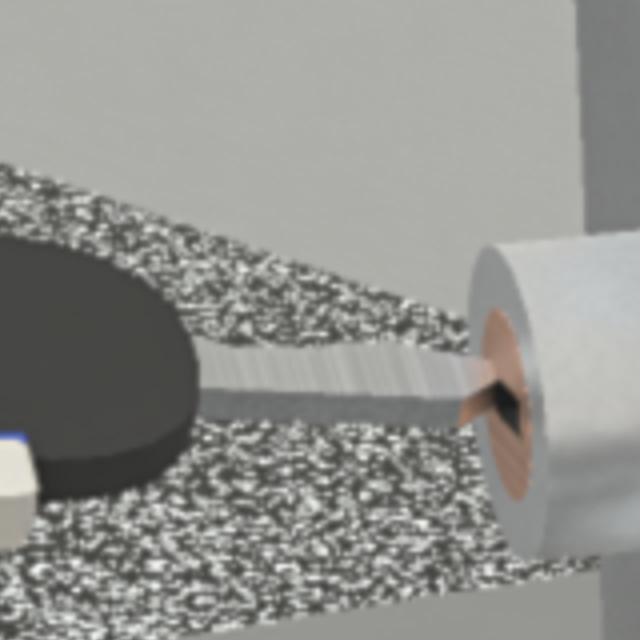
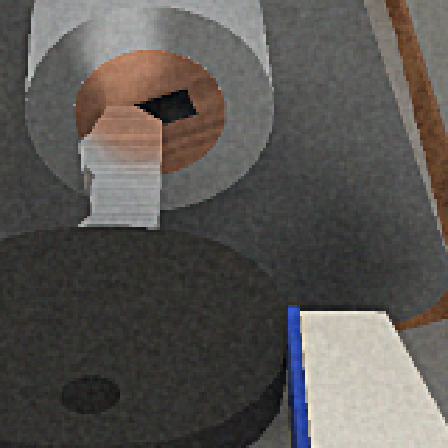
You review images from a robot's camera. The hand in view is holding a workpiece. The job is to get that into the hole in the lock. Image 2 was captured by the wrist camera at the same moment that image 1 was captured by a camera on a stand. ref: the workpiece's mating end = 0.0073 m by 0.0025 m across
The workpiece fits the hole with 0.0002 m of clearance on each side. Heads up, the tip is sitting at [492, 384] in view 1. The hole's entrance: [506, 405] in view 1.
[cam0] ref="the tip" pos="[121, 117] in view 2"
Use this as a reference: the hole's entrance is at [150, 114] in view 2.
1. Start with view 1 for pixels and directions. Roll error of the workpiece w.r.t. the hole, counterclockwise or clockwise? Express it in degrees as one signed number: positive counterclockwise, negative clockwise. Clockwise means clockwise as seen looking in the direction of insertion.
-20
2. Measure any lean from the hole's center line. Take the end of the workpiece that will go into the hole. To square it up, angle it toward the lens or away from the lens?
Toward the lens
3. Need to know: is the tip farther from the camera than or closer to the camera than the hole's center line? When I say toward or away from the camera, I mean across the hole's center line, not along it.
farther
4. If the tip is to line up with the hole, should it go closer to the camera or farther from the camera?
closer
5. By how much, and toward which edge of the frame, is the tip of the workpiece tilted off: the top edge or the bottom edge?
8° toward the bottom edge
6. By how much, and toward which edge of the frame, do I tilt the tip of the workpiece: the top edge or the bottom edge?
8° toward the top edge
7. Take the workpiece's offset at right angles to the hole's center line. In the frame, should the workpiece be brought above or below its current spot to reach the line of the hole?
Below
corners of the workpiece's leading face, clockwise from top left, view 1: [492, 360], [498, 378], [492, 408], [485, 390]
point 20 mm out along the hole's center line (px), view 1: [218, 436]
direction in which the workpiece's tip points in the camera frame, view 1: [0.93, -0.01, 0.37]
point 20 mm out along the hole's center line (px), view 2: [155, 264]
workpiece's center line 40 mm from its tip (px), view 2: [92, 399]
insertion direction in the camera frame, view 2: [-0.05, -0.69, 0.72]
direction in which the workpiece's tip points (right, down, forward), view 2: [0.00, -0.58, 0.81]
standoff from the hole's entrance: 0.4 mm
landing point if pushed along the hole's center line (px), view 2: [121, 115]
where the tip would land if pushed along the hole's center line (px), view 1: [497, 384]
